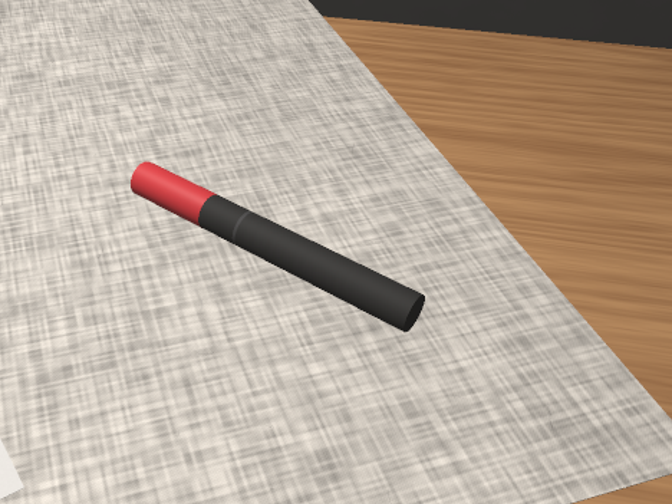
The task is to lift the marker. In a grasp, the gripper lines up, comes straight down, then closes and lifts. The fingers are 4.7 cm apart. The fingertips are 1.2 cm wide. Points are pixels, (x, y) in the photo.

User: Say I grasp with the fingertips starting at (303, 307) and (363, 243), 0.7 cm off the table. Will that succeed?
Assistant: Yes.
